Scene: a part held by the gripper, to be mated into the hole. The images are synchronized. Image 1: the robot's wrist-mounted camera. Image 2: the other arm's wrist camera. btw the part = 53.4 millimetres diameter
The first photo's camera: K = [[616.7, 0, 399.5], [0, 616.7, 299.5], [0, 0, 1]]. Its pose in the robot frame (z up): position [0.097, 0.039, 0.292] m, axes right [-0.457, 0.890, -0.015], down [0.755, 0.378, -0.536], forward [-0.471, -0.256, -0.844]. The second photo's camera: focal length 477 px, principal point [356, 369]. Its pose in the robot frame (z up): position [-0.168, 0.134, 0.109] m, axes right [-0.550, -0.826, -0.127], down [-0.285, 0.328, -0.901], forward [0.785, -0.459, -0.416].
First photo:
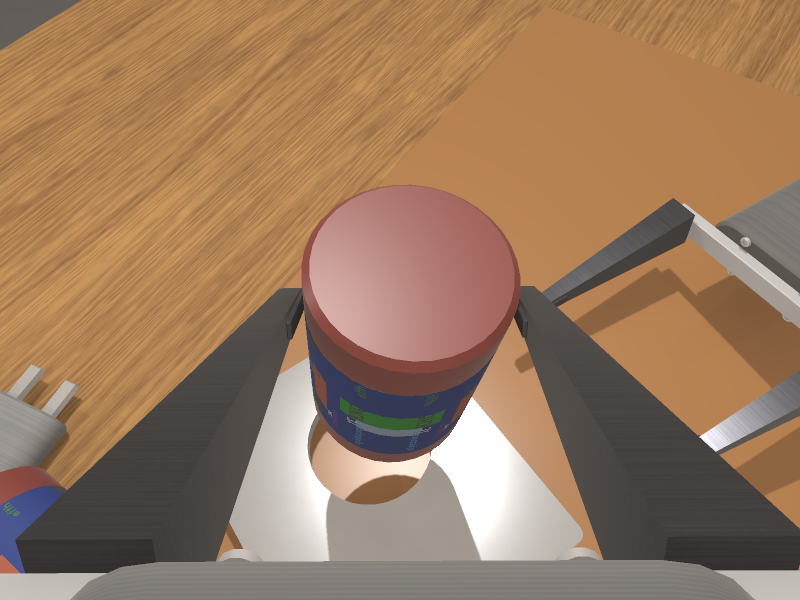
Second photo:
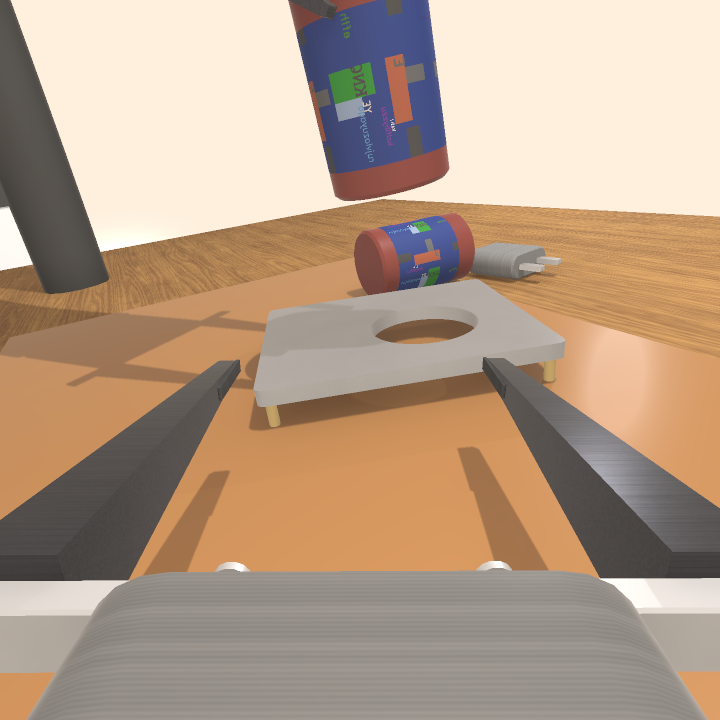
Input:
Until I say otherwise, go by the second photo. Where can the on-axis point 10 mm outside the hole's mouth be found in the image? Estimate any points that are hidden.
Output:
[422, 305]
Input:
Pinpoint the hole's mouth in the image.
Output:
[423, 323]
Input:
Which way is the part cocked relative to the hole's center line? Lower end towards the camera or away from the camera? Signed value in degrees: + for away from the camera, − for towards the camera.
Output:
4
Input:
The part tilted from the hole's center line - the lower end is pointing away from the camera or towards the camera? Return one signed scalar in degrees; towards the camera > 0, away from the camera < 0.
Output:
-4
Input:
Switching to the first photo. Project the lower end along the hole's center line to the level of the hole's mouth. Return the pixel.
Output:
[393, 453]
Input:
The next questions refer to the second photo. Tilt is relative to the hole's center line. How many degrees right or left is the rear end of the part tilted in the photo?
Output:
5° left.
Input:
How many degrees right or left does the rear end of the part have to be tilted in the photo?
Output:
5° right.
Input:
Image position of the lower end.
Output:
[391, 185]
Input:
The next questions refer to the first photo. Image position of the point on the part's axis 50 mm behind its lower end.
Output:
[401, 324]
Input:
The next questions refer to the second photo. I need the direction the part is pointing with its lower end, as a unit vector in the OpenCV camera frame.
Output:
[0.22, 0.86, 0.46]
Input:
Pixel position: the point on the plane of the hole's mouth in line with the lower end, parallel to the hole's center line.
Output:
[404, 330]
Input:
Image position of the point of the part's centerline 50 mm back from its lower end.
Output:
[368, 60]
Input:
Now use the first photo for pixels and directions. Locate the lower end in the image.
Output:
[389, 388]
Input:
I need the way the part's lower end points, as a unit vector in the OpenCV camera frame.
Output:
[-0.09, 0.48, 0.87]
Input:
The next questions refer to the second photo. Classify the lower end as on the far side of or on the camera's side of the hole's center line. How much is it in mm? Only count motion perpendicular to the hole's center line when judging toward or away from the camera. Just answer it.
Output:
camera's side, 7 mm
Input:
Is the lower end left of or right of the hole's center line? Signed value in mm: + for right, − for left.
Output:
-10
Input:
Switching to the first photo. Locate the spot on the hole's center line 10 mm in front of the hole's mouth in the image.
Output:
[368, 433]
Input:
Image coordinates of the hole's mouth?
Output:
[370, 440]
